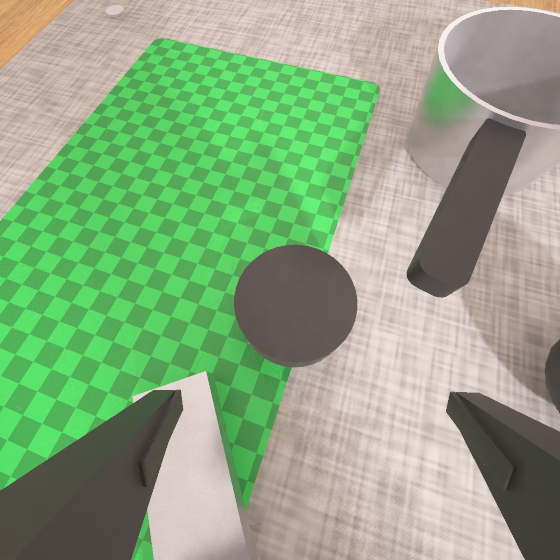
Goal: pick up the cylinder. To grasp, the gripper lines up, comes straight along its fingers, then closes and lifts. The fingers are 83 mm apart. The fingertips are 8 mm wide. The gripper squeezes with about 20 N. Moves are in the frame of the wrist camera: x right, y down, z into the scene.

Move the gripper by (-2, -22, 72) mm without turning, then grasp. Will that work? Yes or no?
Yes
